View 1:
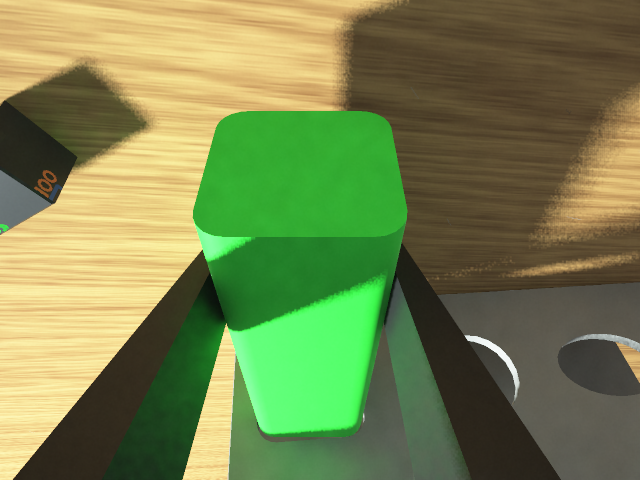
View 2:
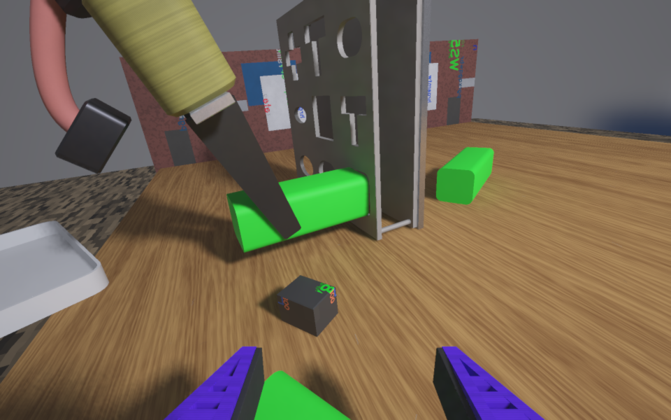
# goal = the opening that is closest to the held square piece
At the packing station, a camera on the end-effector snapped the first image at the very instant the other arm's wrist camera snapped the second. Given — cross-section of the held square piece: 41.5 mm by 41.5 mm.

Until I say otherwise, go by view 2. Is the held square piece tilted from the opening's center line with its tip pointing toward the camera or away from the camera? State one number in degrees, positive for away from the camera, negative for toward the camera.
0
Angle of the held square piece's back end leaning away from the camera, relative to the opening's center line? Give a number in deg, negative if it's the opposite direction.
0
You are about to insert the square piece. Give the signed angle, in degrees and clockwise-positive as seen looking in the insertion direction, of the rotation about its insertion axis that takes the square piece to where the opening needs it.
-4°
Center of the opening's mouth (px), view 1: [309, 385]
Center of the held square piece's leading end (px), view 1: [310, 384]
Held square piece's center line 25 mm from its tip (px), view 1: [309, 358]
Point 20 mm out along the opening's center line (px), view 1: [308, 364]
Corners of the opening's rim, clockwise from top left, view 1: [258, 341], [353, 335], [367, 435], [256, 444]
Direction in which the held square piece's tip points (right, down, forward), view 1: [0.00, 0.67, 0.75]
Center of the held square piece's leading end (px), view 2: [357, 191]
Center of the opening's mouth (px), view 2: [357, 191]
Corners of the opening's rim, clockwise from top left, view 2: [345, 165], [368, 174], [370, 218], [348, 205]
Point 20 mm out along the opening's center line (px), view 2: [339, 195]
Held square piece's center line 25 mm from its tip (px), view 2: [334, 196]
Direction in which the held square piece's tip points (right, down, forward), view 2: [0.88, -0.25, 0.40]
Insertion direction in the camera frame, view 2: [0.88, -0.25, 0.40]
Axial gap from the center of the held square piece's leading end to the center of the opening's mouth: 0.2 mm
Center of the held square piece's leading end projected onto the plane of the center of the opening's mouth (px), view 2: [357, 191]
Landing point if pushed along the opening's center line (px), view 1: [310, 384]
